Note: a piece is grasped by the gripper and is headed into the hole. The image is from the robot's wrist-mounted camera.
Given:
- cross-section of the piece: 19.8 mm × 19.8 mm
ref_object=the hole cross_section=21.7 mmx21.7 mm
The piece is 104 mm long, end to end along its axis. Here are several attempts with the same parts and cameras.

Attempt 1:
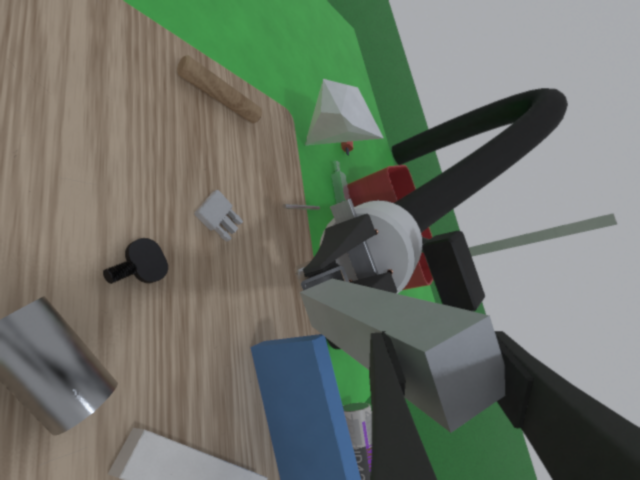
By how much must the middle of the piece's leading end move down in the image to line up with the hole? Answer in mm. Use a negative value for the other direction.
-2.1

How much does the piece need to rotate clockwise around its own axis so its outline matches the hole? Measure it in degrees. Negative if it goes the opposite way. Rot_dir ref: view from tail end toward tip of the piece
-2.1

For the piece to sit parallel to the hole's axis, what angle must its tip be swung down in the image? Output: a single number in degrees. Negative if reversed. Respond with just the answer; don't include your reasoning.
-3.4

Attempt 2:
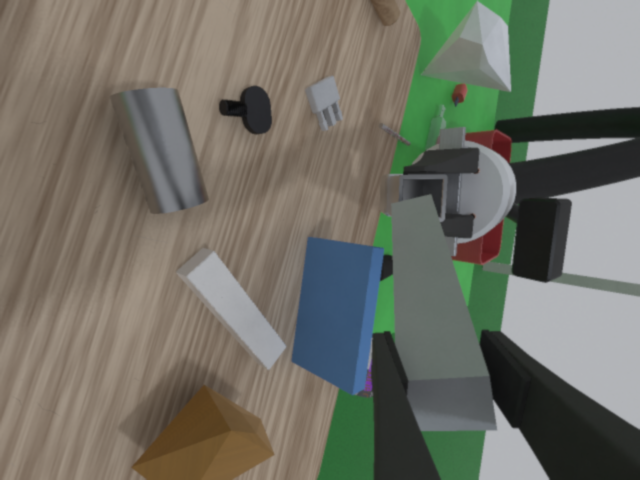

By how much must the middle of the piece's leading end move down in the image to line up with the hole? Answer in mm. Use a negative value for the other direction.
-8.2

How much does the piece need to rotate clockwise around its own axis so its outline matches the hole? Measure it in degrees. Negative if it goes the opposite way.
16.8

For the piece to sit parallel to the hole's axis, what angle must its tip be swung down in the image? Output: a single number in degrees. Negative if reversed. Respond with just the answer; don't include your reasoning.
19.4

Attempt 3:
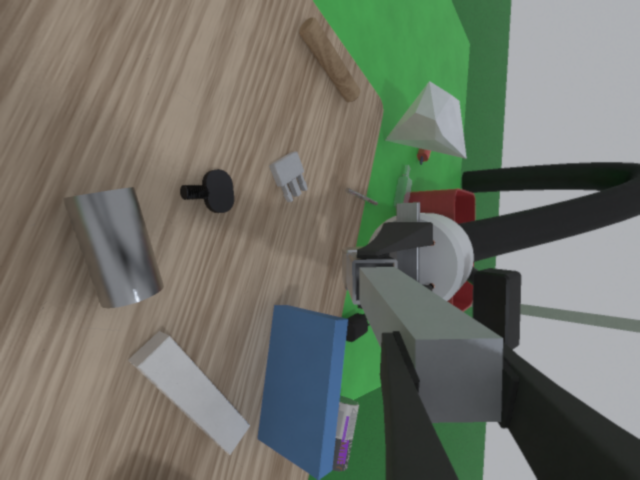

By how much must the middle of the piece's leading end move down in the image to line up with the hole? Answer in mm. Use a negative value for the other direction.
0.0

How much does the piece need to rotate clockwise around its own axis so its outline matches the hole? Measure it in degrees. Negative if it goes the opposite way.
0.0

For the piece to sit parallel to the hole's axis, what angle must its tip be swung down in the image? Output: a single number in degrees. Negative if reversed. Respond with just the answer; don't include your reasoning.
0.0

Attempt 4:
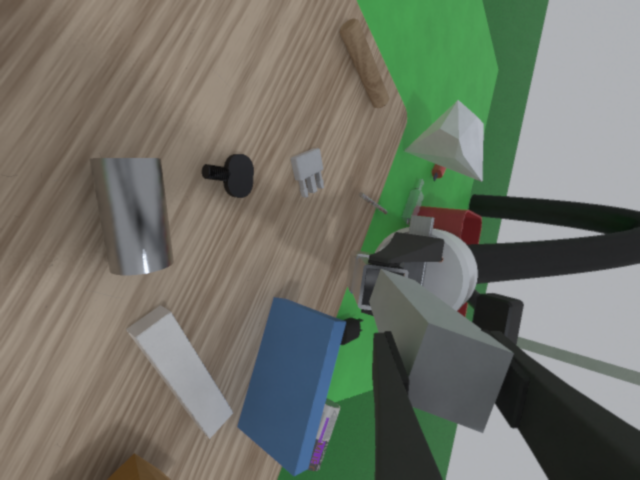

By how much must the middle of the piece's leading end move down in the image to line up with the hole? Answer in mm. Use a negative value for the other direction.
0.8

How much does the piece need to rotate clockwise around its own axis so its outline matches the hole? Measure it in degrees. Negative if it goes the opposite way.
-10.9

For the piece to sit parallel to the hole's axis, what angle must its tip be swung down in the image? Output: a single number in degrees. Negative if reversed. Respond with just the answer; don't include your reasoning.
-2.3

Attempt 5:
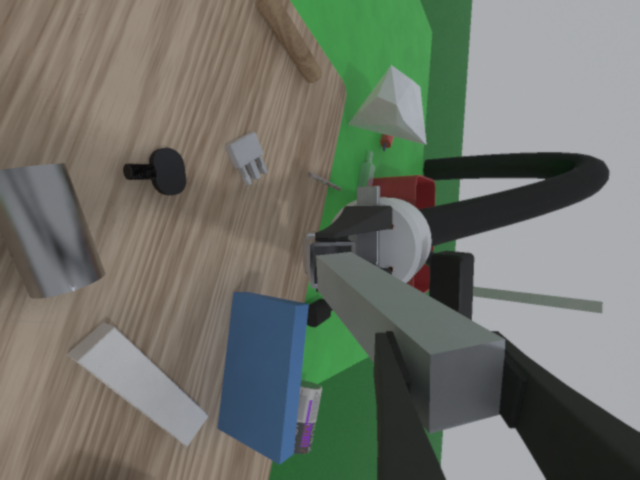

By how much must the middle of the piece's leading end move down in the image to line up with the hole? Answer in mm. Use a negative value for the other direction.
-1.8

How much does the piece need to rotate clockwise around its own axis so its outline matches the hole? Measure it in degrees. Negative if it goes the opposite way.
2.7

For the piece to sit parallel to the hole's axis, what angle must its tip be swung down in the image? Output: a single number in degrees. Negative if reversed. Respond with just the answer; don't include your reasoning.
3.2
